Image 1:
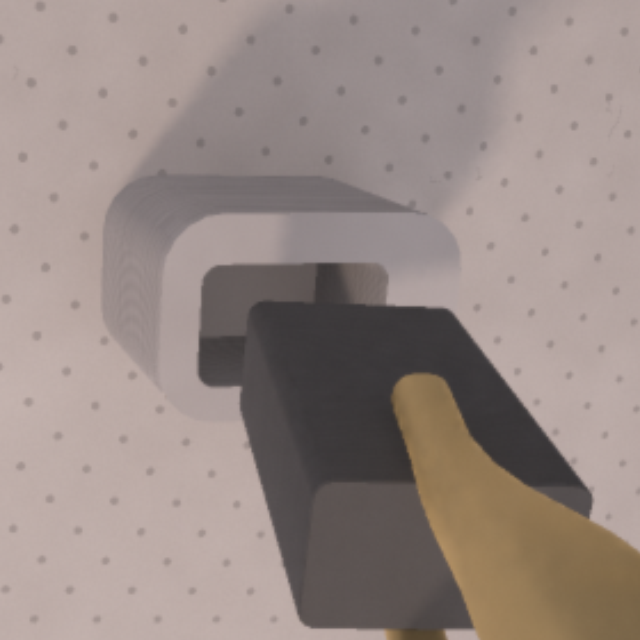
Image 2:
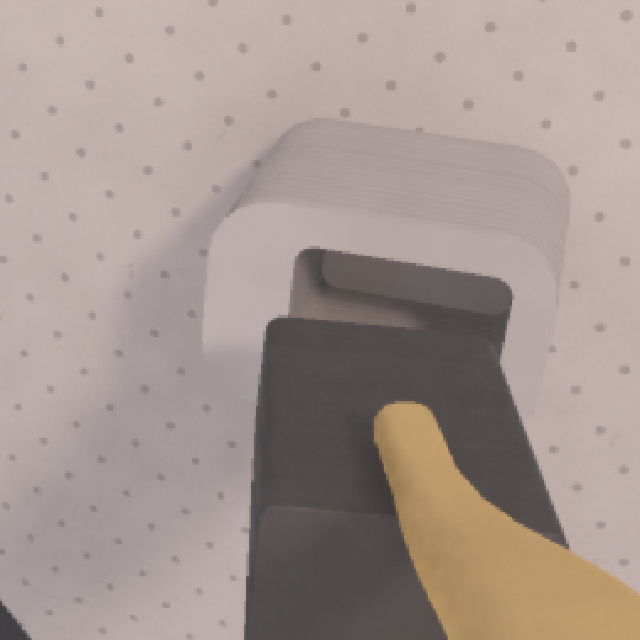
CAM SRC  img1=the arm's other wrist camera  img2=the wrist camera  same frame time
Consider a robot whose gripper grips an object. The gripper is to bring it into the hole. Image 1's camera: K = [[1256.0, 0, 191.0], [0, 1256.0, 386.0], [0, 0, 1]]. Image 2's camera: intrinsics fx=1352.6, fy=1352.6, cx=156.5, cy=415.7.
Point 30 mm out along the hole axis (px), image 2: (366, 404)
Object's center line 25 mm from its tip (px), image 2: (381, 457)
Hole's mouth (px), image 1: (294, 324)
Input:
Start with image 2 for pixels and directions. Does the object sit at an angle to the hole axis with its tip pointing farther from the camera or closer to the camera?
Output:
Farther
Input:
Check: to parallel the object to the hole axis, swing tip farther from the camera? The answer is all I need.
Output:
No
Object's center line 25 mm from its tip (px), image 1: (377, 425)
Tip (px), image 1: (346, 363)
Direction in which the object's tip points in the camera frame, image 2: [0.09, -0.41, 0.91]
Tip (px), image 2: (371, 389)
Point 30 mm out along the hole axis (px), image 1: (357, 369)
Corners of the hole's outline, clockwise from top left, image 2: (296, 244), (516, 280), (491, 402), (283, 363)
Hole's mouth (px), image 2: (394, 323)
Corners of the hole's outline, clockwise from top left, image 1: (202, 265), (390, 262), (378, 380), (196, 388)
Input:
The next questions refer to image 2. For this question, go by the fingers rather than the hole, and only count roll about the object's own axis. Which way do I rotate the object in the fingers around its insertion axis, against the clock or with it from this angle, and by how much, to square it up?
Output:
Against the clock, 3°
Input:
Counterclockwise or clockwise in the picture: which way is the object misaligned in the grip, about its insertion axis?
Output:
clockwise
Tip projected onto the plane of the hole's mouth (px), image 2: (395, 322)
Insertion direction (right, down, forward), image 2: [0.29, -0.49, 0.82]
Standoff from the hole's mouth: 25.3 mm
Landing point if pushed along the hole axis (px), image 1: (293, 326)
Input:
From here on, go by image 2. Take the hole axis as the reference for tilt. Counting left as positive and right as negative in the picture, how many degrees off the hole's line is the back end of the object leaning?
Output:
-10°
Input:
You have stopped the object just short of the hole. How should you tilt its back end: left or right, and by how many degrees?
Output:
Left, 10°
